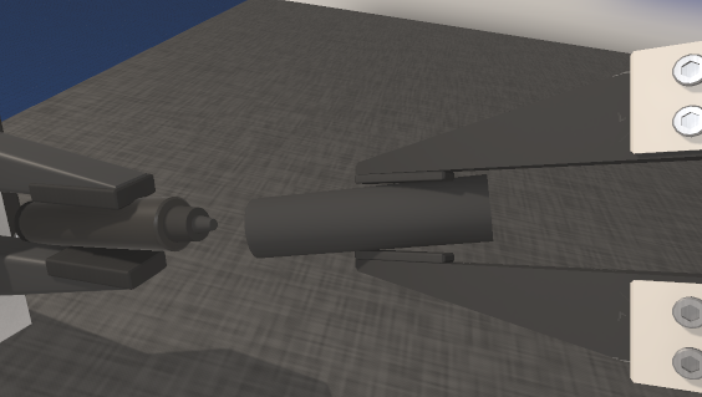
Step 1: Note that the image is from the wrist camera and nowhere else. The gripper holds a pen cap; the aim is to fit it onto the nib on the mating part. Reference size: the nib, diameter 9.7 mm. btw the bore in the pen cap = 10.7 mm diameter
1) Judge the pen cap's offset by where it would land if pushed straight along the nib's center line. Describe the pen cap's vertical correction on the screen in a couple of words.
Move it up
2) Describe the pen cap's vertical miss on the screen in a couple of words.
Too far down
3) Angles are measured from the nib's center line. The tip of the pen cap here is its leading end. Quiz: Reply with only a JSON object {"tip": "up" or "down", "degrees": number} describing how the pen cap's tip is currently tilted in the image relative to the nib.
{"tip": "down", "degrees": 6}
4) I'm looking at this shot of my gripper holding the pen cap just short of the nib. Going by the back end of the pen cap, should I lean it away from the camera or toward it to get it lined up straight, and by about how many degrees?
Toward the camera, 21°
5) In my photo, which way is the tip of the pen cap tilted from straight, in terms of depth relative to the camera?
Toward the camera
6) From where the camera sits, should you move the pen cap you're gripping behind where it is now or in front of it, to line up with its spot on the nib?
In front
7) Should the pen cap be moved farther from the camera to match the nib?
No
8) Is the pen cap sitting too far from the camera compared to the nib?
Yes
